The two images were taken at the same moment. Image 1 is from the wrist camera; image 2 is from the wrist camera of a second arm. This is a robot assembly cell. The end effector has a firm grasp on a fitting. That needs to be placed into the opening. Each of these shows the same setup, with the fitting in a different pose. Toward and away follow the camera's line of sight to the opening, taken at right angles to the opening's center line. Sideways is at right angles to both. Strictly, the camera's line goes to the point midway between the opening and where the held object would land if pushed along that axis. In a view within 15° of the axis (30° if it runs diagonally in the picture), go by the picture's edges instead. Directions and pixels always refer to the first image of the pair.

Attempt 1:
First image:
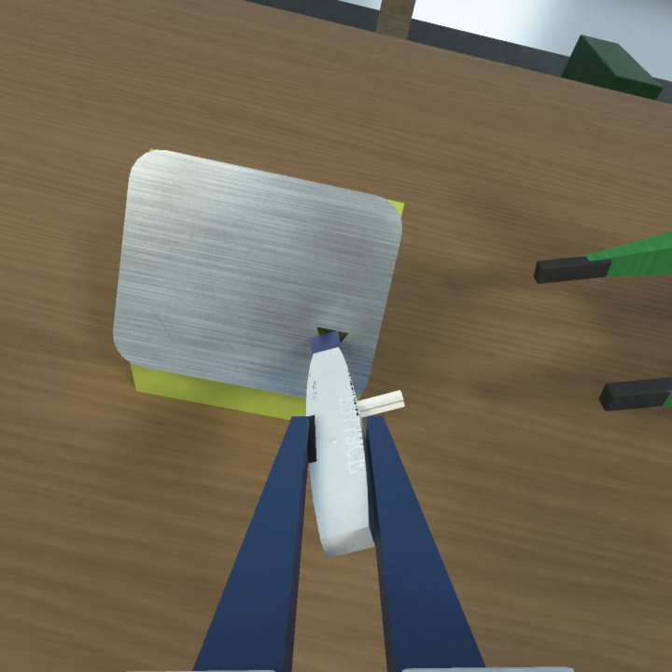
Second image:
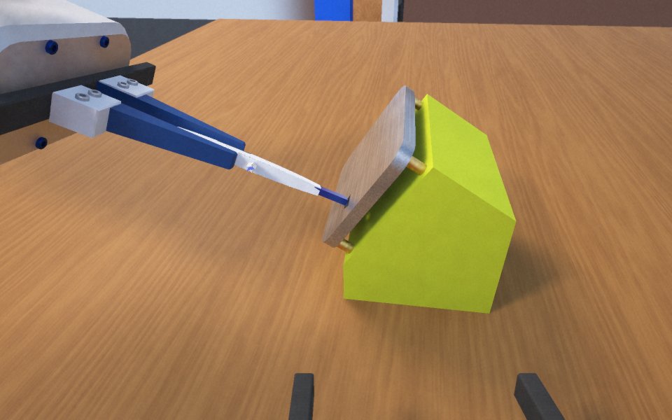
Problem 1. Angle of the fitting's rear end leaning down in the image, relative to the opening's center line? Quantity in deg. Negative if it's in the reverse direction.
8

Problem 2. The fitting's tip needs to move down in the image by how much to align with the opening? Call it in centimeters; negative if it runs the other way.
-0.05

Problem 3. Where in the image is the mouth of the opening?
[331, 336]

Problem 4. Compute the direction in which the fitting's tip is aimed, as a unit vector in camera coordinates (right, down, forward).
[-0.07, -0.35, 0.93]

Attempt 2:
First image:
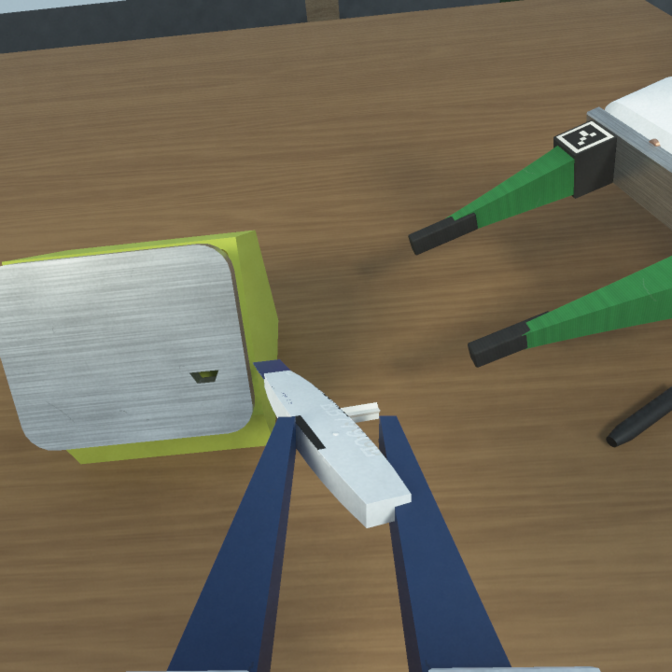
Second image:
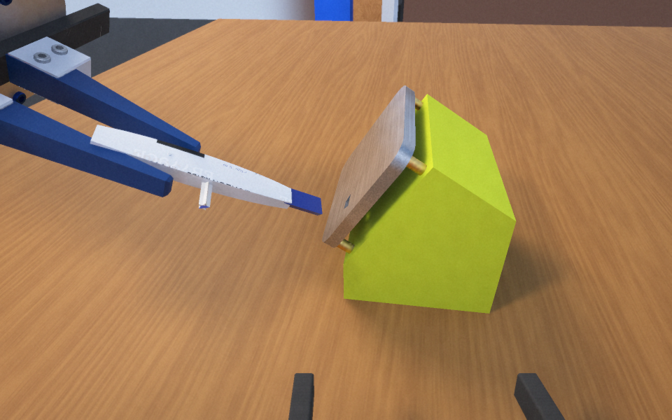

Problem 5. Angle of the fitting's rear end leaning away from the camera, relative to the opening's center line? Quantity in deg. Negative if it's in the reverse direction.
-13

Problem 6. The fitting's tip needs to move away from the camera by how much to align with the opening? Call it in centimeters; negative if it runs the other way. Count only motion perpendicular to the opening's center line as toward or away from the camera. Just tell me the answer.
1.92

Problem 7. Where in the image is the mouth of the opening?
[205, 377]

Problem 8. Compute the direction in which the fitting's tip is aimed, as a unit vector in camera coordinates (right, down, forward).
[-0.36, -0.19, 0.91]

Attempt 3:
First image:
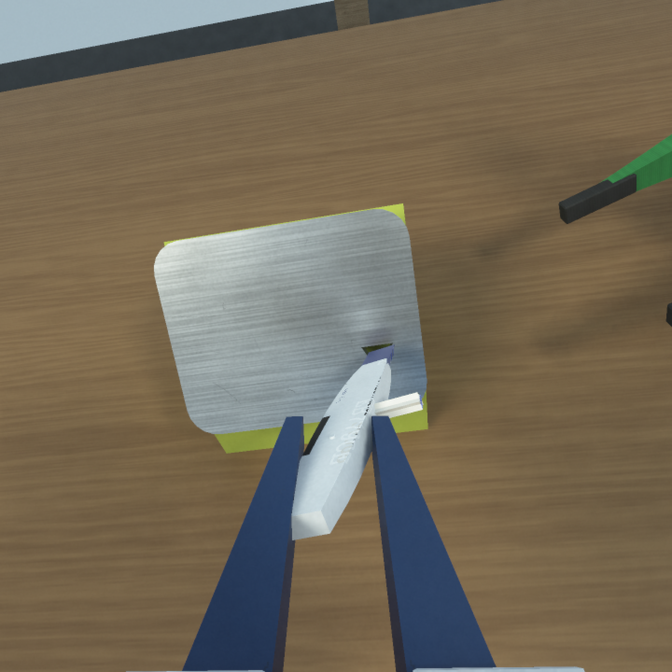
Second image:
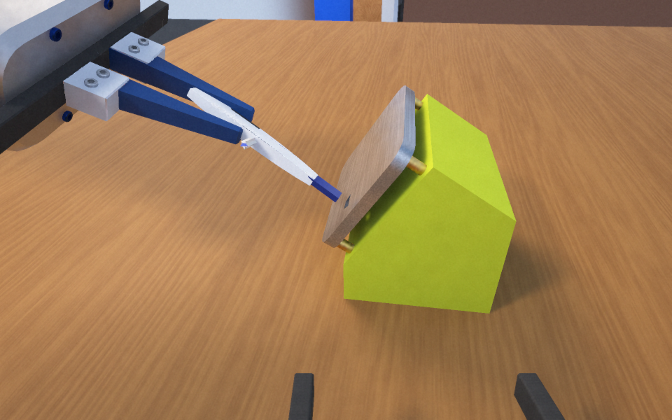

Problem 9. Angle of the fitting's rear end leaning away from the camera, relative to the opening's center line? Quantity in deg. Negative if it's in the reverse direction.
1

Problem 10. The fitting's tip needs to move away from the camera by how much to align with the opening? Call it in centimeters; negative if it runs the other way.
0.07

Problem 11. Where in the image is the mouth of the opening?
[377, 351]

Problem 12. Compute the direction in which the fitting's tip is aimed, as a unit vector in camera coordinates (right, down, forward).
[0.23, -0.27, 0.94]

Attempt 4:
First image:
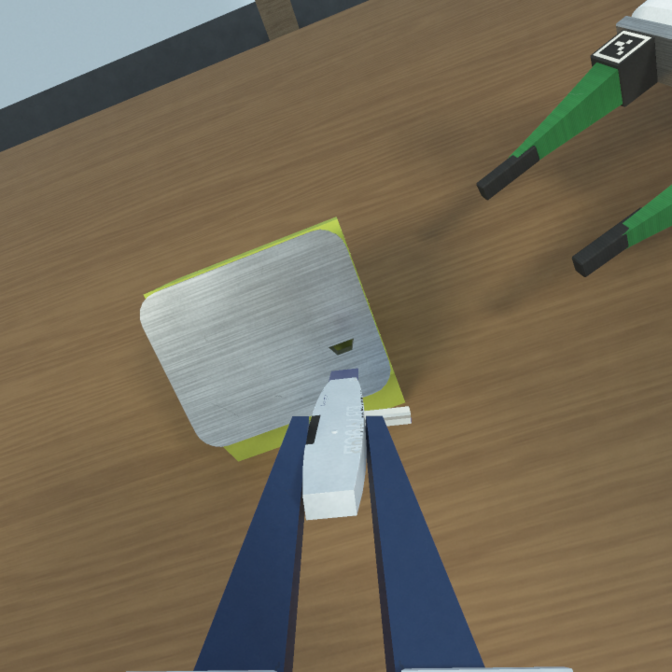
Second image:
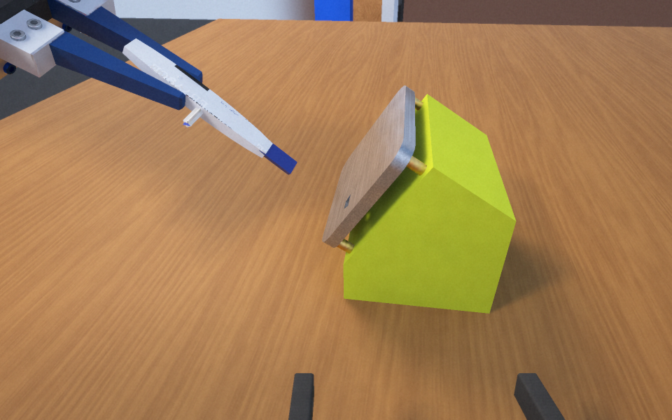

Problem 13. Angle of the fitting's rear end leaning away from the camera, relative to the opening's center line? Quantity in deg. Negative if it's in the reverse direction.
-7

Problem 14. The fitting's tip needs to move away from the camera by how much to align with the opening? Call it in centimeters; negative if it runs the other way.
0.02

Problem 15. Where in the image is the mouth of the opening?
[343, 347]

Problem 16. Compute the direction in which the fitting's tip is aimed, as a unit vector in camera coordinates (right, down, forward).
[0.04, -0.14, 0.99]

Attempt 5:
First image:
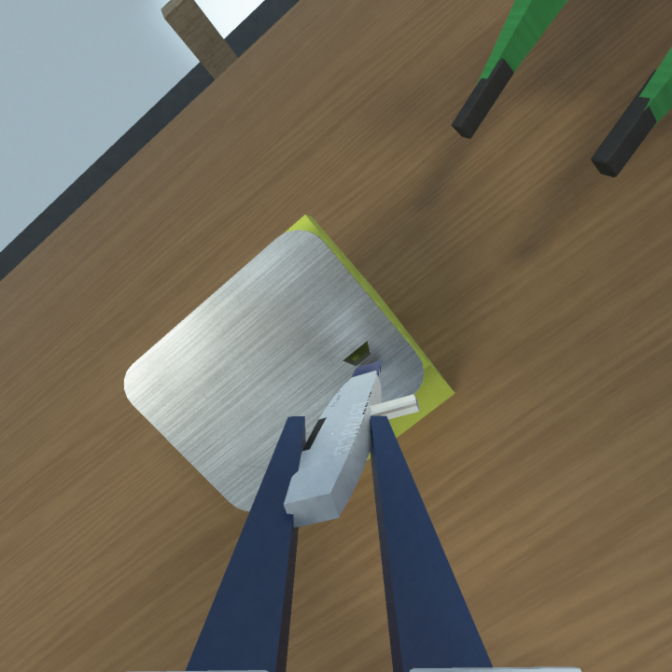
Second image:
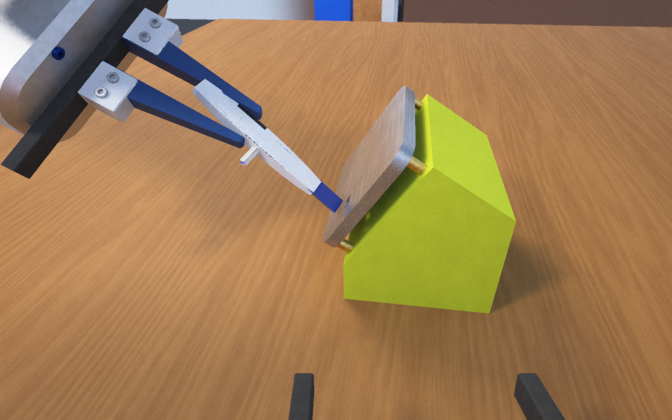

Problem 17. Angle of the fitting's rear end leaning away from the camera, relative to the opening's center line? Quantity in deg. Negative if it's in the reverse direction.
-5

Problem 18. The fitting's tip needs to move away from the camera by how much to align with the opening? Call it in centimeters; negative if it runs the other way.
-0.41

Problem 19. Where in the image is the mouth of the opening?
[359, 355]

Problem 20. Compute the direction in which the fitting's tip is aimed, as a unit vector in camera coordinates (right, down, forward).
[0.17, -0.17, 0.97]
